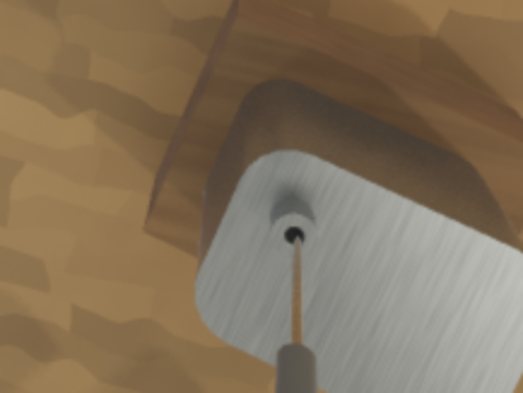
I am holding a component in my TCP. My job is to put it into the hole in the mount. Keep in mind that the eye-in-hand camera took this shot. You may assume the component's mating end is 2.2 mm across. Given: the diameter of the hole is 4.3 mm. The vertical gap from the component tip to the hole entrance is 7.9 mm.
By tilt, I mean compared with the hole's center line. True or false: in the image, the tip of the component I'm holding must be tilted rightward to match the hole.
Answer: False

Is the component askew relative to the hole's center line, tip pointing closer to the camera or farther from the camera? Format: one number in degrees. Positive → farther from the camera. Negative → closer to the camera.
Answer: -9

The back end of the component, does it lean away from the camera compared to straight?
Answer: Yes

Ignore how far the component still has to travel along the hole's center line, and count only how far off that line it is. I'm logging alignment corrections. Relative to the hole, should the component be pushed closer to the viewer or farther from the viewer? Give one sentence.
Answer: It should be pushed farther from the viewer.
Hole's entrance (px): [294, 236]
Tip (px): [297, 236]
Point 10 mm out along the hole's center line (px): [297, 264]
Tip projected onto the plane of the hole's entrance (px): [295, 215]
